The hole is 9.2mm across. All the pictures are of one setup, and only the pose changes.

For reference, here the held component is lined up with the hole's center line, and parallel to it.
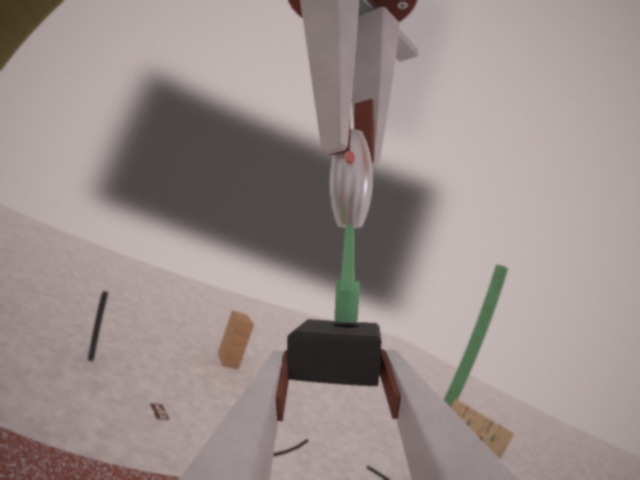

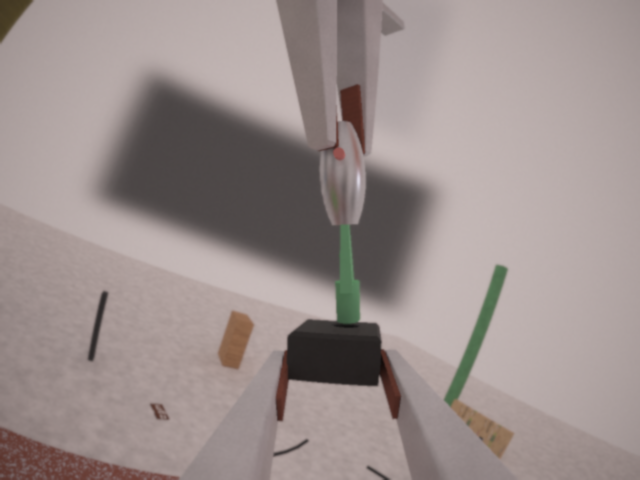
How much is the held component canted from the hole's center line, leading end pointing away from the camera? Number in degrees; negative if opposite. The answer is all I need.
+6.2
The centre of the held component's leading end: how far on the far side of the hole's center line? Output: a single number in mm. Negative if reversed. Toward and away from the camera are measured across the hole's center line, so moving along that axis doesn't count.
-1.2
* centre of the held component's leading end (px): (348, 320)
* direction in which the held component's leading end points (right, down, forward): [0.04, 1.00, 0.02]

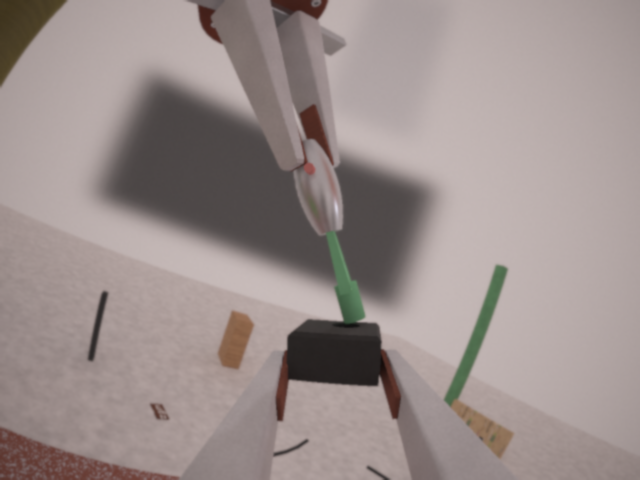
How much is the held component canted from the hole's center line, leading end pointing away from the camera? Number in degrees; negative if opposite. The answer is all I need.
+2.0
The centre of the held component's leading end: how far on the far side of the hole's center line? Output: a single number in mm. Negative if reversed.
+4.1
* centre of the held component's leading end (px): (355, 320)
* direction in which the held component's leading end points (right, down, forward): [0.27, 0.96, -0.07]

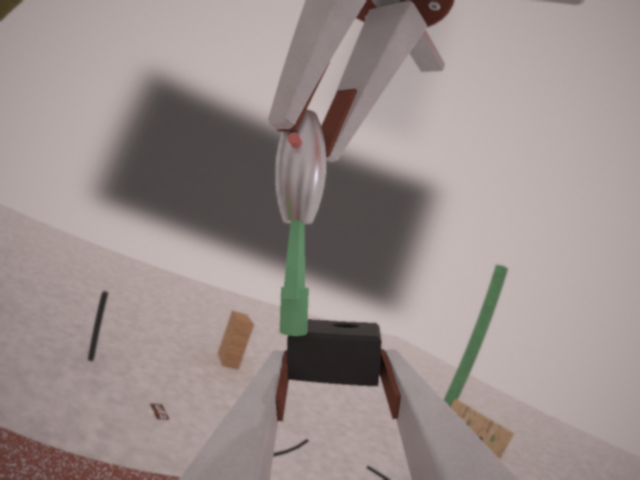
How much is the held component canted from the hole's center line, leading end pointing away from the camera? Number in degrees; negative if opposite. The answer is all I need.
0.0
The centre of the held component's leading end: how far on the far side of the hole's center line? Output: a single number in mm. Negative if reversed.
-18.2
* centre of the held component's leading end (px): (293, 333)
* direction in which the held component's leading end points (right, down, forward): [-0.04, 1.00, -0.08]

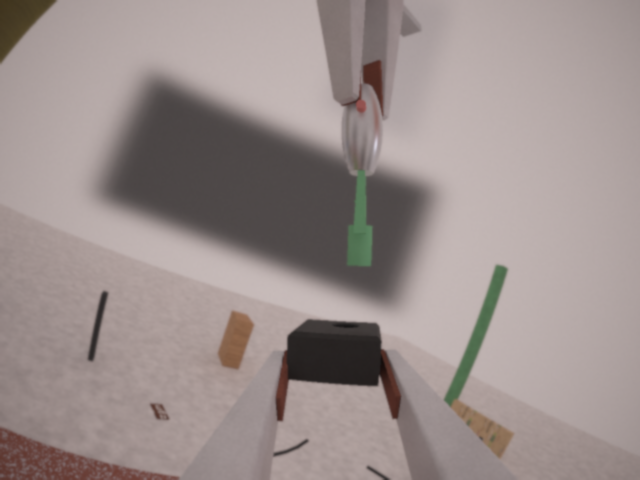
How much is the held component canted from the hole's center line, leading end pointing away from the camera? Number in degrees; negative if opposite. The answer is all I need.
+0.1
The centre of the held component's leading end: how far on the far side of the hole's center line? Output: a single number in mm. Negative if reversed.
-0.5
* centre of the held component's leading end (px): (359, 265)
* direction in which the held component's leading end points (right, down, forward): [-0.04, 1.00, -0.08]
